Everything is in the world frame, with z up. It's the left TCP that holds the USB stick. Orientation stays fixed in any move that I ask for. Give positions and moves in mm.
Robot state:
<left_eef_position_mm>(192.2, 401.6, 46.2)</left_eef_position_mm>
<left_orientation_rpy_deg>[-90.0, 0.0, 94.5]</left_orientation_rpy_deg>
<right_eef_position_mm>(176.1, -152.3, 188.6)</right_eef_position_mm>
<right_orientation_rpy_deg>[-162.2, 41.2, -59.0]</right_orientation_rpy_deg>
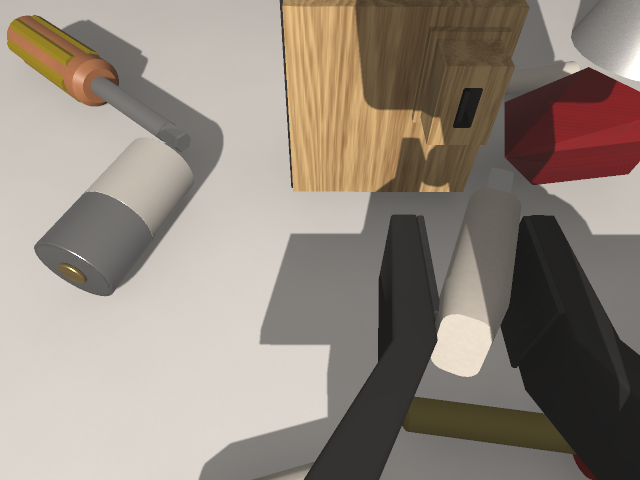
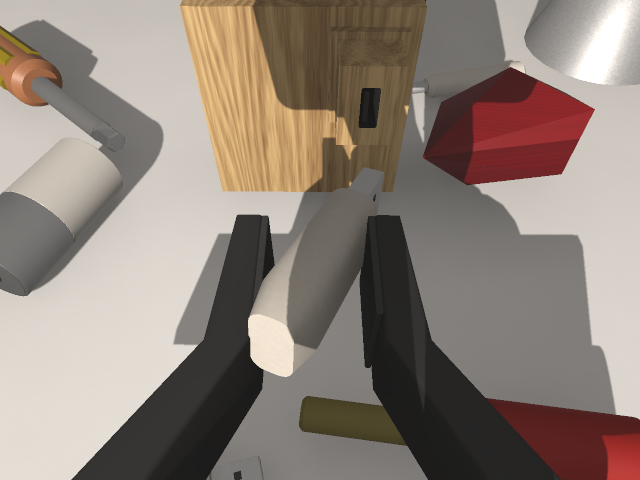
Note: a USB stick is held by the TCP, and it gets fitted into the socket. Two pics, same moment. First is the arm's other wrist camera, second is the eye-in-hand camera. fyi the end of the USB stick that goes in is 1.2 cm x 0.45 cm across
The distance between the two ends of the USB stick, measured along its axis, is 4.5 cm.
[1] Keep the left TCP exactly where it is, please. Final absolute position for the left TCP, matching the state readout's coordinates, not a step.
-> (192.2, 401.6, 46.2)
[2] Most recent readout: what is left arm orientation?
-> [-90.0, 0.0, 94.5]
